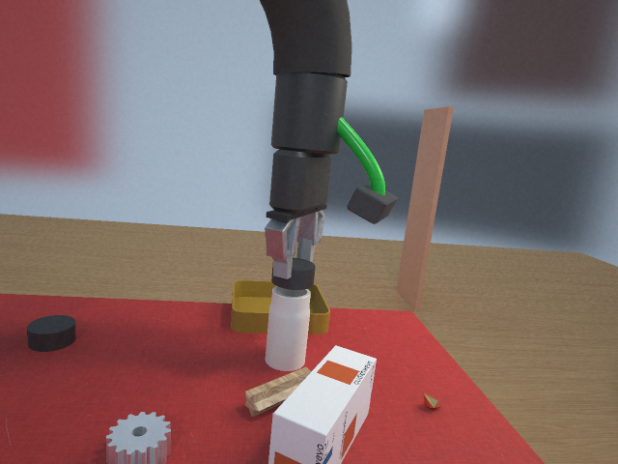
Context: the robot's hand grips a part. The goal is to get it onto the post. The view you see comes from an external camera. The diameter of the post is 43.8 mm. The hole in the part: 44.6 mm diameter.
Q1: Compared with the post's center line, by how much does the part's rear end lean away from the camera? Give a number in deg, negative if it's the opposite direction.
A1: 0
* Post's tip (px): (291, 290)
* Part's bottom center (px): (292, 282)
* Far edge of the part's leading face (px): (293, 275)
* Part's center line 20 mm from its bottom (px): (294, 265)
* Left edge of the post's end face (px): (273, 288)
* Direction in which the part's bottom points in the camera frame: [-0.10, 0.97, 0.22]
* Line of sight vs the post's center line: 69°
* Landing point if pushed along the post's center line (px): (291, 290)
